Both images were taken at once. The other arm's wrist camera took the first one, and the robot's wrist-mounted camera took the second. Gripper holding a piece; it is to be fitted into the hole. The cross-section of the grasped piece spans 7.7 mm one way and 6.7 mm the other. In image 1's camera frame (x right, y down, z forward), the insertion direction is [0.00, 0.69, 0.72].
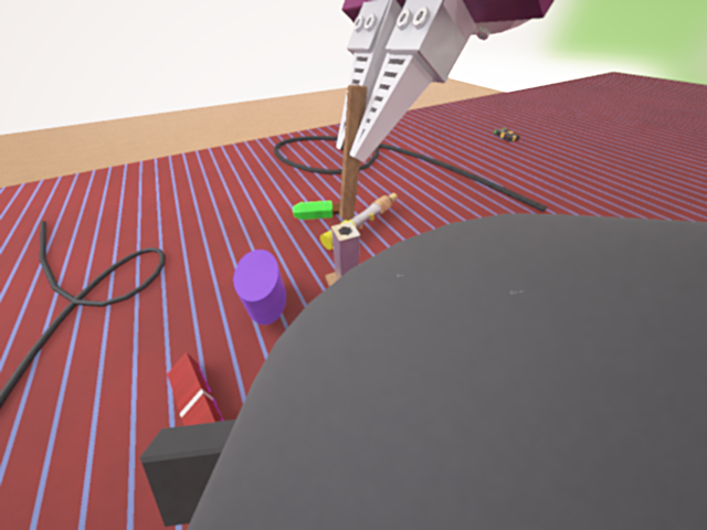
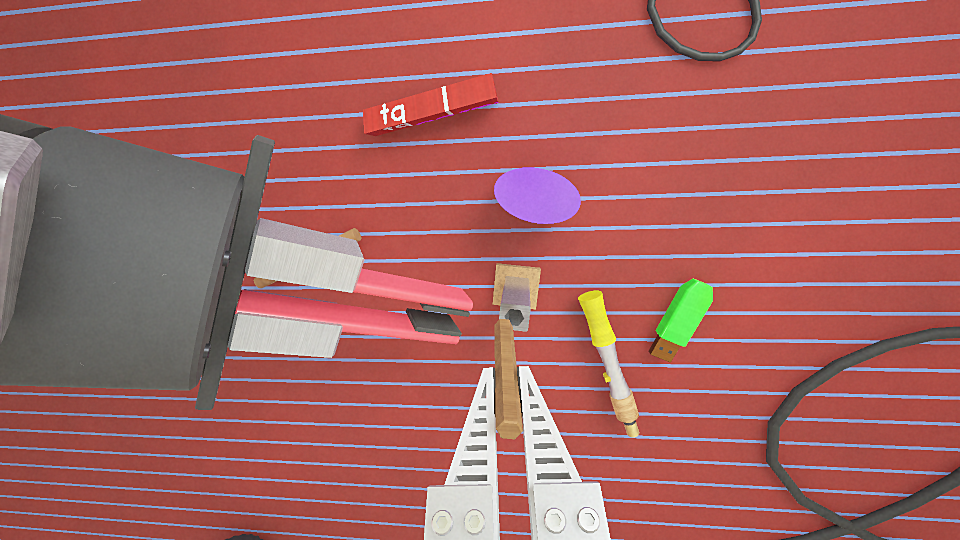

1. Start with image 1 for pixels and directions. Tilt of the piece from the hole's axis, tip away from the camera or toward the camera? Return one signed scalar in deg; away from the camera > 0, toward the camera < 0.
-8
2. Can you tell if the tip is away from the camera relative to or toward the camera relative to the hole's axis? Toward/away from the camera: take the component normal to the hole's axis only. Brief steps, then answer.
Image 1: tip at (346, 217), hole at (345, 230)
Image 2: tip at (503, 325), hole at (514, 317)
Let g be the gap along the axis, d the offset away from image 1's camera, and s the offset to the right in image 1
s ≈ 0.9 mm
In image 1 it looks 6.6 mm out along the axis: 0.78 g + 0.62 d = 6.6
In image 2 it looks -4.2 mm across the axis (right is positive): 0.92 d - 0.39 s = -4.2
Solving: g = 11.8 mm, d = -4.2 mm
Answer: toward
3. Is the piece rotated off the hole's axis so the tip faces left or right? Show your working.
Tip at (346, 217)
50 mm back along its center line: (356, 103)
If it were straight, that would be at (343, 106)
The difference has a component of 13.2 px right
At about 2.61 px/mm, that's 13.2 / 2.61 = 5.1 mm
Its rear end leans asin(5.1 / 50) = 6° that way, so its tip points left
Answer: left
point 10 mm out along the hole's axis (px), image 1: (344, 215)
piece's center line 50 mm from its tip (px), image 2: (508, 415)
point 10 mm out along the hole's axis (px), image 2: (513, 326)
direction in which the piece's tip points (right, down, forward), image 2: [0.03, -0.39, 0.92]
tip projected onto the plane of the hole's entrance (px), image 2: (504, 315)
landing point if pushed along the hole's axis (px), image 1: (347, 235)
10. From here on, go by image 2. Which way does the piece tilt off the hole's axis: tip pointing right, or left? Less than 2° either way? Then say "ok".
left
